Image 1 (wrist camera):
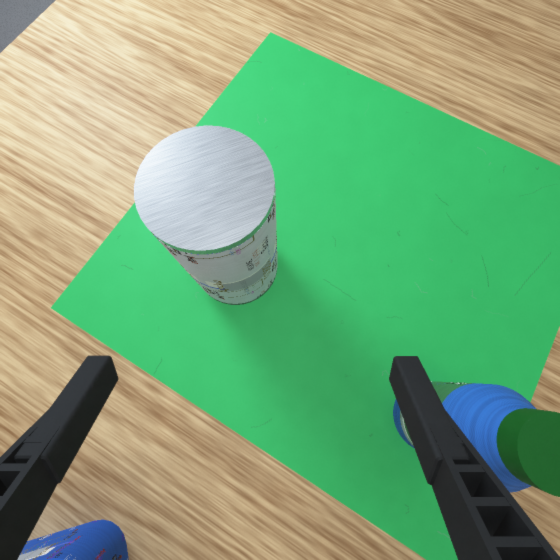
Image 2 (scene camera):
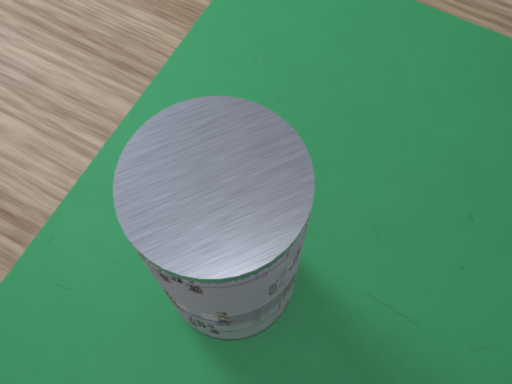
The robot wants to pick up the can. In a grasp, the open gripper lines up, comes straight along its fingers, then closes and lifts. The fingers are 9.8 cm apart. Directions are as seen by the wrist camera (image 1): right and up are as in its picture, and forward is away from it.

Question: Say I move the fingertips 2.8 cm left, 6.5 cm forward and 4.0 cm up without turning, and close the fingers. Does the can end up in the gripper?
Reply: No.

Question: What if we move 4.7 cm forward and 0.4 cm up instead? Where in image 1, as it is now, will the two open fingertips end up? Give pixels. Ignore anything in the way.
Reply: [161, 335] and [359, 335]

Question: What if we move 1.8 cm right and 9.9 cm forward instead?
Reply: [217, 328] and [369, 328]
